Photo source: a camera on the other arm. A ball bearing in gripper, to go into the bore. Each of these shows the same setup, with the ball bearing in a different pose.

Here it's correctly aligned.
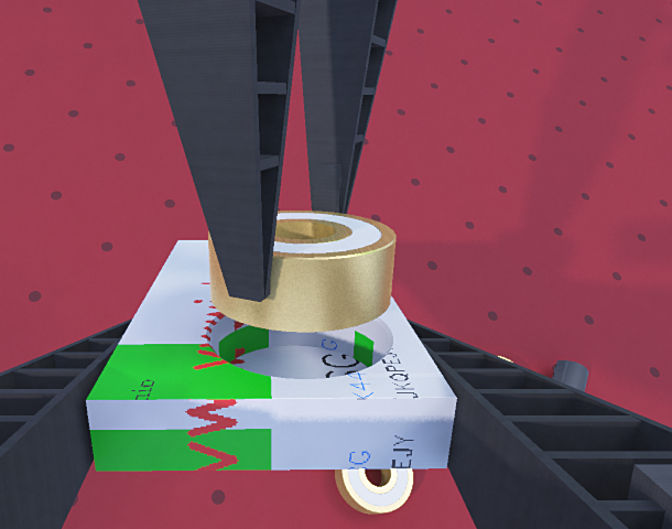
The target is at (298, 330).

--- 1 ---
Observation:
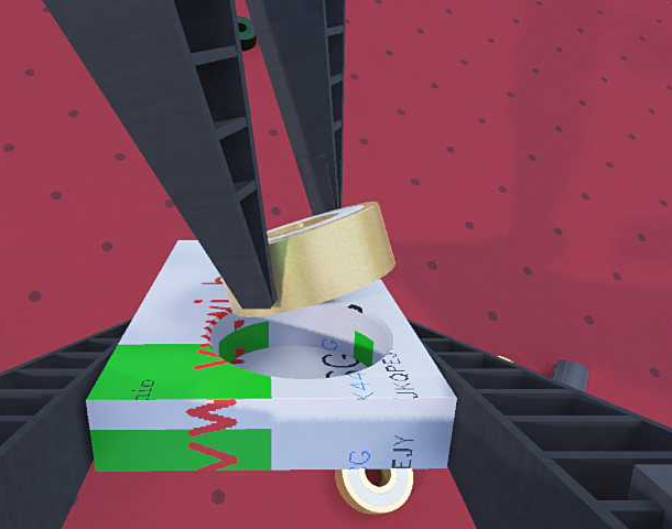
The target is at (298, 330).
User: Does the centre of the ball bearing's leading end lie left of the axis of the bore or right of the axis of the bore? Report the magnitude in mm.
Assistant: 3 mm right
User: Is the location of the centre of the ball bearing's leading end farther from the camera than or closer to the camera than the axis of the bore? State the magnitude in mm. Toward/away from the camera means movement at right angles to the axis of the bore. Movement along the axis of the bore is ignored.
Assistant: 8 mm farther
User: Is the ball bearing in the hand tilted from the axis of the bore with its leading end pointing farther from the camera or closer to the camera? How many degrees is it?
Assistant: 9° closer
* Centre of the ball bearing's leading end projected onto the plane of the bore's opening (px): (311, 317)

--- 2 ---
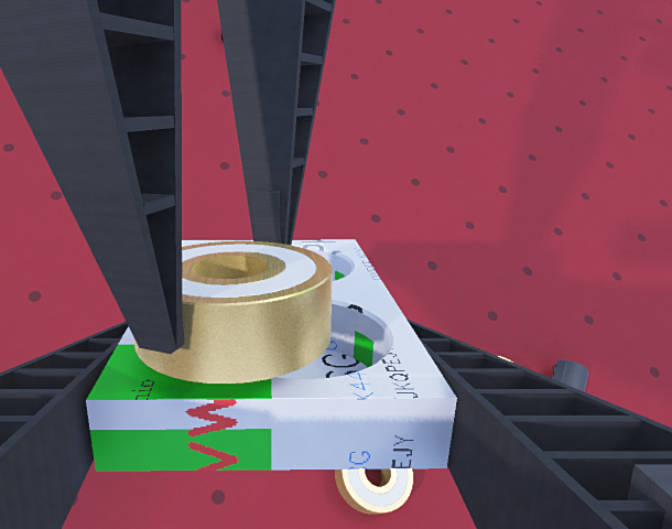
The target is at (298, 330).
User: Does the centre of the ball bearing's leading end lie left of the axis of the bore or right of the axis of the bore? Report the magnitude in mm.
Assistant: 14 mm left
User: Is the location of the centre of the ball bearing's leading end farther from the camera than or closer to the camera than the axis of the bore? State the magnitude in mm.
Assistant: 11 mm closer
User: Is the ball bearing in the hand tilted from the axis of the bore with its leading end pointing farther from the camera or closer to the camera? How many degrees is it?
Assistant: 1° closer
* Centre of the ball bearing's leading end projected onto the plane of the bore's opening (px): (234, 352)

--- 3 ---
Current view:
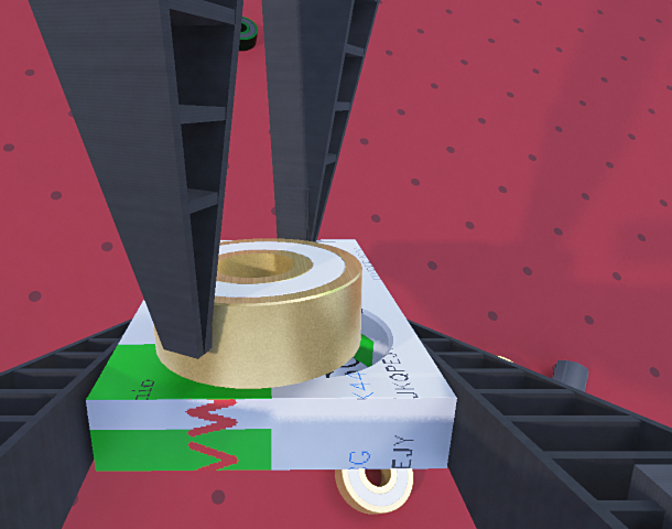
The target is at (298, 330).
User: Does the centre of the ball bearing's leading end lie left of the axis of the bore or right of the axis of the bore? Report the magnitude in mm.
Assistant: 9 mm left
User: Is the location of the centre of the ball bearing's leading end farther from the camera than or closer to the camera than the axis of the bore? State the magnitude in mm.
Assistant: 16 mm closer
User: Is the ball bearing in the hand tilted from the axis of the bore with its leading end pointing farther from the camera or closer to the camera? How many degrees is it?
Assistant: 1° closer
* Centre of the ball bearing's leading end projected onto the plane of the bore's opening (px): (258, 363)

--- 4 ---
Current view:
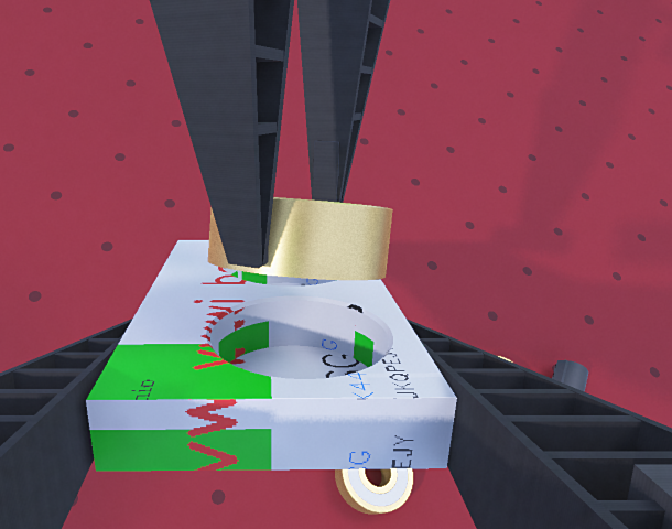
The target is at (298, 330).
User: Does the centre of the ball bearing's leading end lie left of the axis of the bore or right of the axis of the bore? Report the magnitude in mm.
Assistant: 1 mm left
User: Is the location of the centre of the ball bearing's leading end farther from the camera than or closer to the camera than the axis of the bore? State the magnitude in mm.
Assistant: 3 mm farther
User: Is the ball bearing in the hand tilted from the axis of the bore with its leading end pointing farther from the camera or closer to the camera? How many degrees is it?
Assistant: 13° closer
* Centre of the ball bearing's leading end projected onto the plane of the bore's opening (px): (294, 325)

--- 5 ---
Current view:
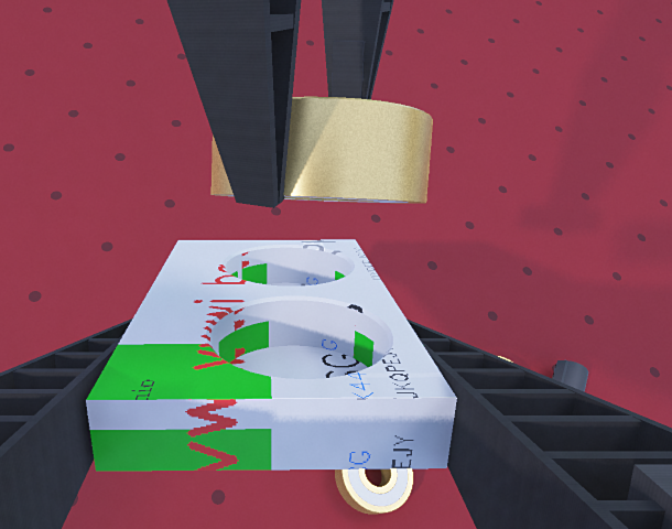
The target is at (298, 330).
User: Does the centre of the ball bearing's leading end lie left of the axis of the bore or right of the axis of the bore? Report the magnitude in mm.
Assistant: 3 mm right
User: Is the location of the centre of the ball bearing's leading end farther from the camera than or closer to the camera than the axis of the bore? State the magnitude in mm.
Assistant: 10 mm closer
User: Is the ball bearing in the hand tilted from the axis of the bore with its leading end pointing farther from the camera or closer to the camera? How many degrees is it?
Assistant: 12° closer
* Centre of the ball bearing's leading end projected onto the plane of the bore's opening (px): (311, 351)

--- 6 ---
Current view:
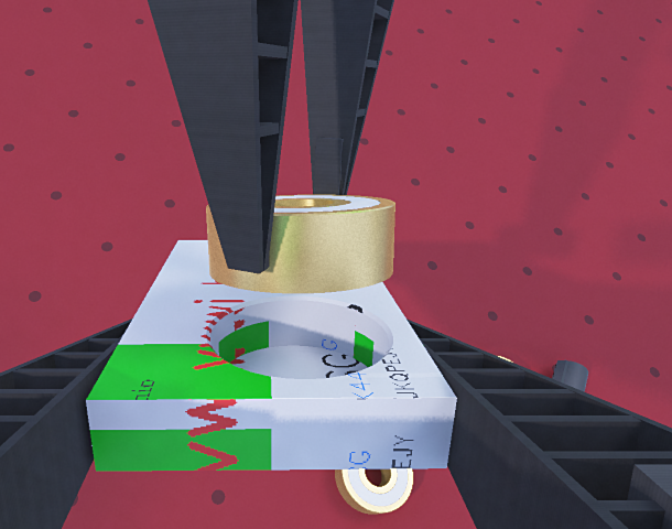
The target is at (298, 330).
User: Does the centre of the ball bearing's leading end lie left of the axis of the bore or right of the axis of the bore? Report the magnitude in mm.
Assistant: 0 mm
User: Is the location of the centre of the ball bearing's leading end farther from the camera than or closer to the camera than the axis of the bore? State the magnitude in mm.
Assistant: 0 mm
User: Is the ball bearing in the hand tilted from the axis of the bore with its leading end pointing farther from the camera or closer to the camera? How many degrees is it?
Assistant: 6° closer
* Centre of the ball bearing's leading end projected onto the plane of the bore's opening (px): (298, 330)

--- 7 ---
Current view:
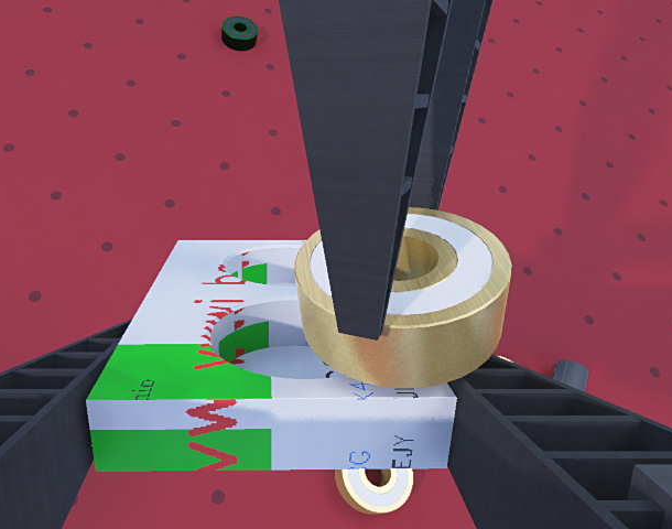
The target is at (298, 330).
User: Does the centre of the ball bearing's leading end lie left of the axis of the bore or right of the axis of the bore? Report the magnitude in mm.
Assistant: 22 mm right
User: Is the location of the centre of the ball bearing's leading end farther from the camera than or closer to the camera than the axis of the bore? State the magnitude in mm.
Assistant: 6 mm closer
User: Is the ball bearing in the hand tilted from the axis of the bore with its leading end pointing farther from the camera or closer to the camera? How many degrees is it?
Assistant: 17° farther
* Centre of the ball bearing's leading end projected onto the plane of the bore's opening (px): (394, 349)
